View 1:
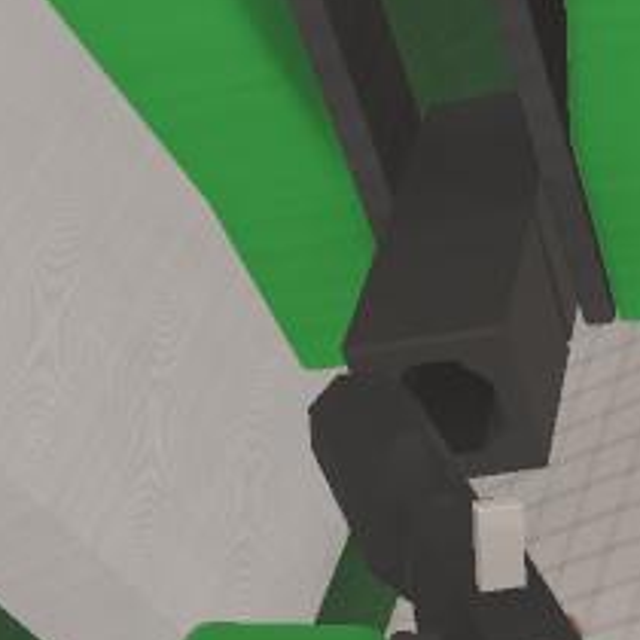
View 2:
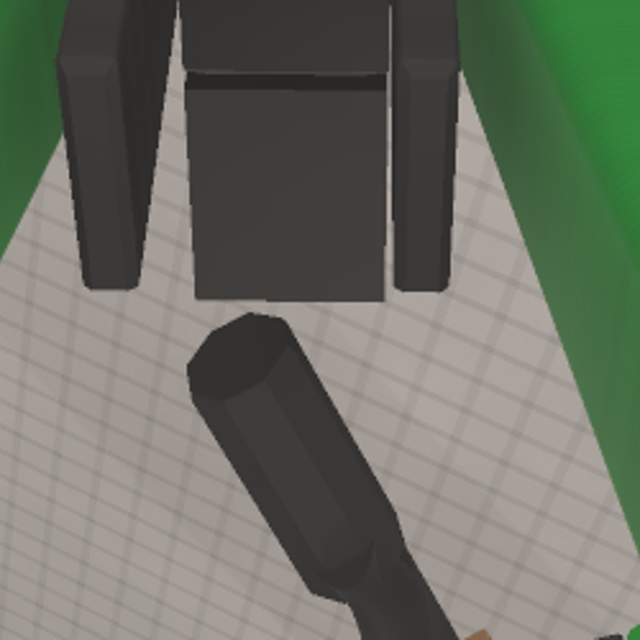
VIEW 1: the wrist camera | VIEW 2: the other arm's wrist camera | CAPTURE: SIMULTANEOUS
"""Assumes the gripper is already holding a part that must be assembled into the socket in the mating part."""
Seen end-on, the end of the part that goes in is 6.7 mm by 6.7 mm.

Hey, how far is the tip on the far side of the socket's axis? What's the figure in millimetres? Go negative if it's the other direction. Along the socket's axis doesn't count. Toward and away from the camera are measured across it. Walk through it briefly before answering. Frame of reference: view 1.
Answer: View 1: tip at [362, 420], socket at [445, 412]
View 2: tip at [236, 355], socket at [294, 237]
Let g be the gap along the axis, d the offset away from view 1's camera, and s the offset to the right in view 1
s ≈ -4.8 mm
In view 1 it looks 1.9 mm out along the axis: 0.54 g + 0.84 d + 0.03 s = 1.9
In view 2 it looks 6.8 mm out along the axis: 0.71 g - 0.62 d - 0.32 s = 6.8
Solving: g = 6.1 mm, d = -1.5 mm
=> -1.5

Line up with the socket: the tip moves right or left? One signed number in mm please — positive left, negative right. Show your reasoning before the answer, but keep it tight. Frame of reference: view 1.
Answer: Tip at [362, 420], socket at [445, 412]
Gap along the axis ≈ 6.0 mm
Pushed straight in, it lands at [378, 371]
Its miss has a component of 75.5 px left
Scale that way ≈ 15.69 px/mm
Offset = 75.5 / 15.69 = 4.8 mm
=> -4.8

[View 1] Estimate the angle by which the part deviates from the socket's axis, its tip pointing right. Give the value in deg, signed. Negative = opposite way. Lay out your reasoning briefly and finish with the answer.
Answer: Tip at [362, 420]
20 mm back along its center line: [437, 557]
If it were straight, that would be at [300, 613]
The difference has a component of 115.2 px right
At about 18.58 px/mm, that's 115.2 / 18.58 = 6.2 mm
Its tail end leans asin(6.2 / 20) = 18° that way, so its tip points left
=> -18

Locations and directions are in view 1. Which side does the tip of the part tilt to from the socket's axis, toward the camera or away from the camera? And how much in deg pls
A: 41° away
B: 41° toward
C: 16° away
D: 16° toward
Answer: C
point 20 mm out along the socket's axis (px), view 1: [396, 594]
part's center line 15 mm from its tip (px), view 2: [335, 521]
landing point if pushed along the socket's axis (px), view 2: [233, 283]

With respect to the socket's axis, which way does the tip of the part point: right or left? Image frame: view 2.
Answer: left

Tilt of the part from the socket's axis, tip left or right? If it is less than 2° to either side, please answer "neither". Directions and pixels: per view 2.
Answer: left
